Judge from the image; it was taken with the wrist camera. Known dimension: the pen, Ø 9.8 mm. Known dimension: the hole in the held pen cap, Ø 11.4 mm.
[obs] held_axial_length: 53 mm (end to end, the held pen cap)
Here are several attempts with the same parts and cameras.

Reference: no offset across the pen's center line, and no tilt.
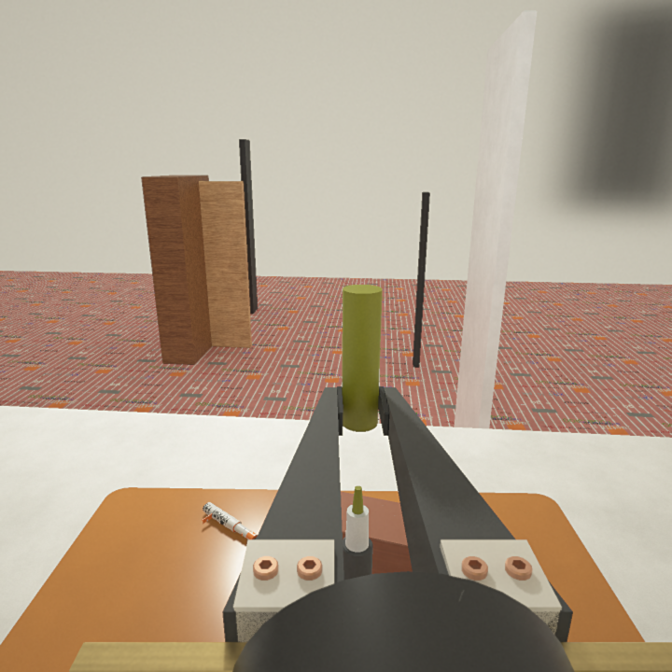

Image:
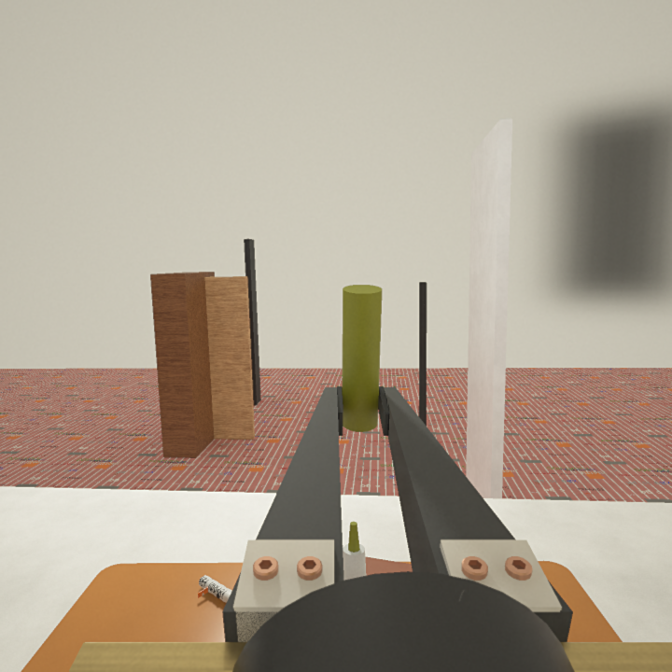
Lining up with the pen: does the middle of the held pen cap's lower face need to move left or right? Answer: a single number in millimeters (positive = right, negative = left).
-3
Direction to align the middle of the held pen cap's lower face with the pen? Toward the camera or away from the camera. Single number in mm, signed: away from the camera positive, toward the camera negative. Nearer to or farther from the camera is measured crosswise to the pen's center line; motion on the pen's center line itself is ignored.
2
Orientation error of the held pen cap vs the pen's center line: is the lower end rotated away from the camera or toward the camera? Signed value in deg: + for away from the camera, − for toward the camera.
10
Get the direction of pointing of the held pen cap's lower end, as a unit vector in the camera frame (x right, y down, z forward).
[0.00, 0.95, 0.32]
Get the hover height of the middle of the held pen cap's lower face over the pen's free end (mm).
42 mm

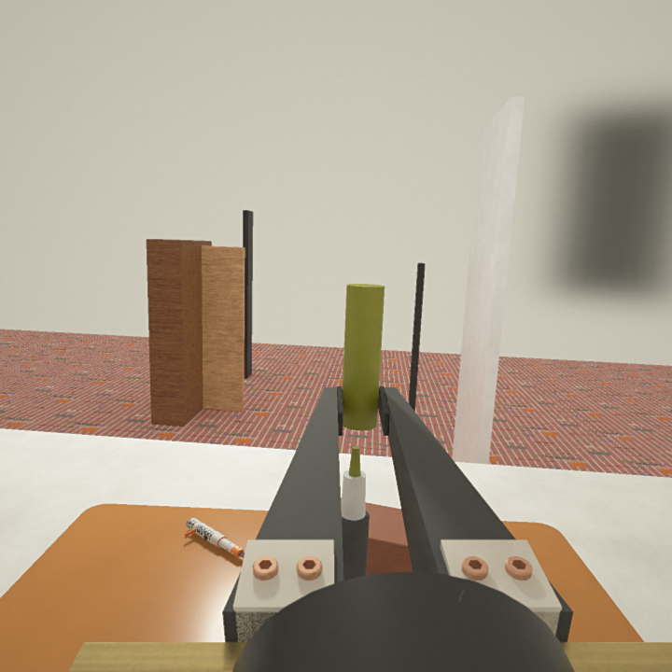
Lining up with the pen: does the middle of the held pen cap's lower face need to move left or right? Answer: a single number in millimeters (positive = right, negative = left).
-1
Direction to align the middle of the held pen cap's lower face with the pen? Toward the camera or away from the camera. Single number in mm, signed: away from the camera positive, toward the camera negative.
0
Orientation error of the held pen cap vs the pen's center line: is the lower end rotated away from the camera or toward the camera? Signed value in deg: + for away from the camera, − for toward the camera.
0
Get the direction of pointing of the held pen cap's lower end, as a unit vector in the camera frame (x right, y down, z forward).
[-0.04, 0.98, 0.18]
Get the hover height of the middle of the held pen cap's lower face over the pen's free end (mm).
9 mm

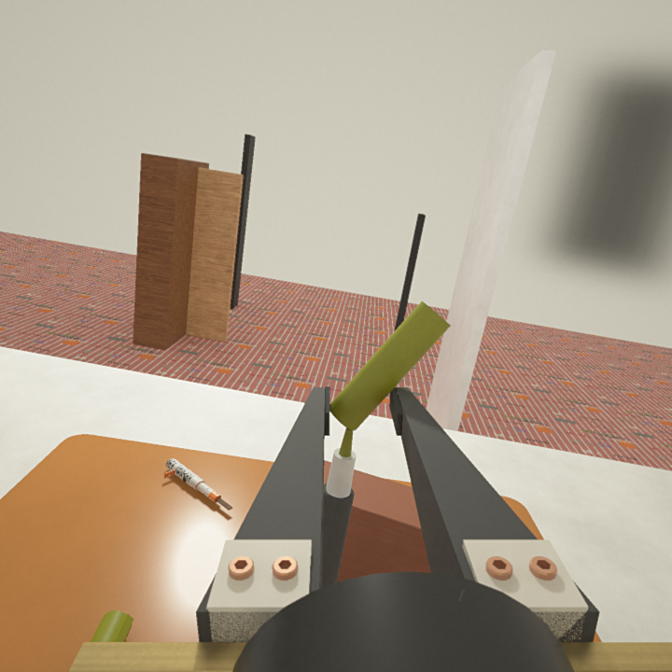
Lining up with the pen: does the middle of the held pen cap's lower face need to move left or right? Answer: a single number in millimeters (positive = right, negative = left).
4
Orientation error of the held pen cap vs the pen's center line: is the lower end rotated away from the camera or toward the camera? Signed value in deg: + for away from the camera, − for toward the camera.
-10
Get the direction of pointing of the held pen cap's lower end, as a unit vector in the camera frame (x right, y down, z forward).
[-0.65, 0.75, 0.14]
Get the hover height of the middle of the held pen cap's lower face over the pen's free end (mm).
4 mm

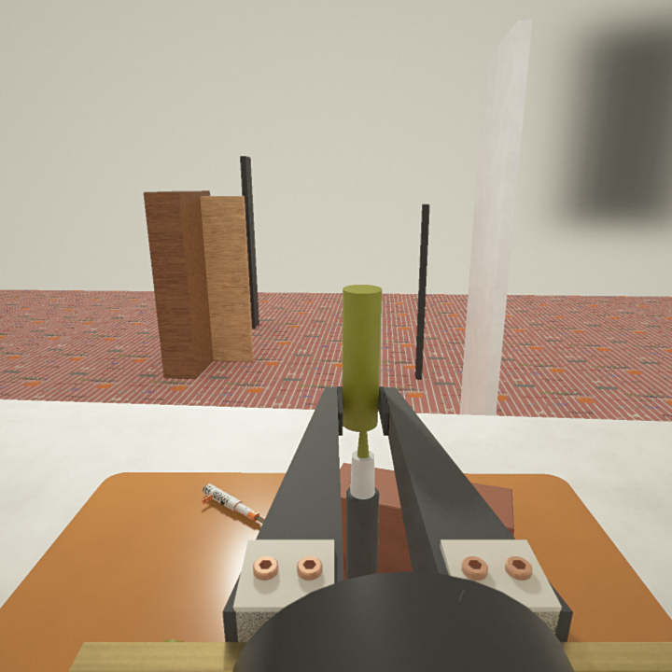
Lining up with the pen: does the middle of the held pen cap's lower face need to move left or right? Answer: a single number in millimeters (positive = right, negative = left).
1
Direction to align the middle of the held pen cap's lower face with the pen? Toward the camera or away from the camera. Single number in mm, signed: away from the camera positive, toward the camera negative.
0
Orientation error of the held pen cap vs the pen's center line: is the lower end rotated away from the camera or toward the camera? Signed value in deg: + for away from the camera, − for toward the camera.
2
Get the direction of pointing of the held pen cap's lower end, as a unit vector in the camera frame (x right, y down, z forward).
[0.00, 0.95, 0.32]
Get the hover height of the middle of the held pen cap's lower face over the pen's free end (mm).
3 mm
